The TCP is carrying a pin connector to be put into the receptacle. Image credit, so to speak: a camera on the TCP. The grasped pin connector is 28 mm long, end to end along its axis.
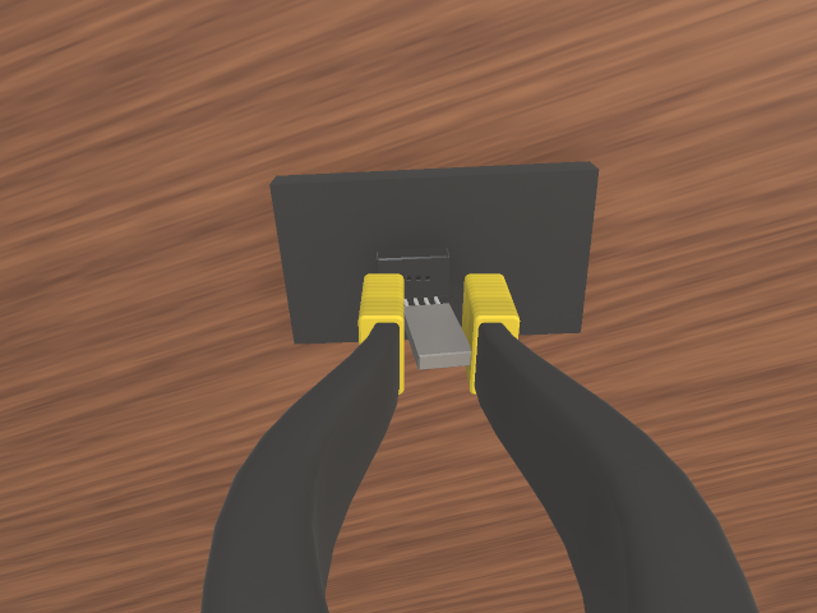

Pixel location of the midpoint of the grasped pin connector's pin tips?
[420, 299]
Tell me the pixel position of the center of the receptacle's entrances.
[413, 278]
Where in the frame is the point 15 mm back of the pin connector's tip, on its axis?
[432, 329]
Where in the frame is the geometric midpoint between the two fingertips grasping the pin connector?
[433, 310]
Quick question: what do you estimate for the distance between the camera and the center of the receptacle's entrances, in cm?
15.9 cm
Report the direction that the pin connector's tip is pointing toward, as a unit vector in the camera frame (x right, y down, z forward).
[-0.15, -0.47, 0.87]
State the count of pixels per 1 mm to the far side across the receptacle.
3.3
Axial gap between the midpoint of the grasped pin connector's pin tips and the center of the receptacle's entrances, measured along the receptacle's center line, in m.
0.017 m
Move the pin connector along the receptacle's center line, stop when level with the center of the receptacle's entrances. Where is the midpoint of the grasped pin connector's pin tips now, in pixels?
[418, 270]
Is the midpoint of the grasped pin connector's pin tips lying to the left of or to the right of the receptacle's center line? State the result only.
Right
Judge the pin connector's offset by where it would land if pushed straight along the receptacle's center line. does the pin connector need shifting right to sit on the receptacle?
no
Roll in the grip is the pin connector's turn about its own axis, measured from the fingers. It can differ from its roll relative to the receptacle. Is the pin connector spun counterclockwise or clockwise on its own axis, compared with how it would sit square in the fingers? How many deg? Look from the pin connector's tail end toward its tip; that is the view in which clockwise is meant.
0.0 degrees
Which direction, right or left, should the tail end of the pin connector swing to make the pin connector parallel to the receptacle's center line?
Left
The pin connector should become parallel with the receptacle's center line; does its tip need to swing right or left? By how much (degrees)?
8.8 degrees right
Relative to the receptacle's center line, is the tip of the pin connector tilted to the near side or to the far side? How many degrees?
0.7 degrees to the near side
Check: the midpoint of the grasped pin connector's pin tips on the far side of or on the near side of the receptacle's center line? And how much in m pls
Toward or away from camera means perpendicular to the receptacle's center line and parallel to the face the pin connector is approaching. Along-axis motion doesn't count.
0.002 m to the near side
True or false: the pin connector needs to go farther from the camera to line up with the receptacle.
True
